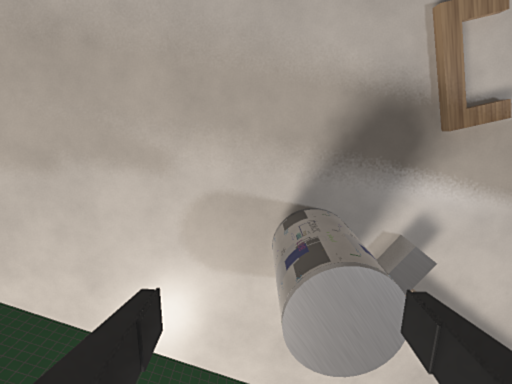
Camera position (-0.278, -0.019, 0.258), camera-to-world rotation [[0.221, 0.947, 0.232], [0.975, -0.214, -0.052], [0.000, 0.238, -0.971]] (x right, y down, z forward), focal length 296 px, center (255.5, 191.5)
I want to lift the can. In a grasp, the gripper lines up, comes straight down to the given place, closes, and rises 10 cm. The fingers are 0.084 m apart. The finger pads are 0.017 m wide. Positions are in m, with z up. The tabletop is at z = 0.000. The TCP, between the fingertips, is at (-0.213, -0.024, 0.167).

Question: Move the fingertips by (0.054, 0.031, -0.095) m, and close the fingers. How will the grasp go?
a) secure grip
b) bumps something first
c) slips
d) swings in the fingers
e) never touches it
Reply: a

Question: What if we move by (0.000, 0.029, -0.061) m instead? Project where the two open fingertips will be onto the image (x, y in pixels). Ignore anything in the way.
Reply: (248, 229) and (403, 230)

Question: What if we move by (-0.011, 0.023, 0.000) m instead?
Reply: (217, 268) and (467, 270)
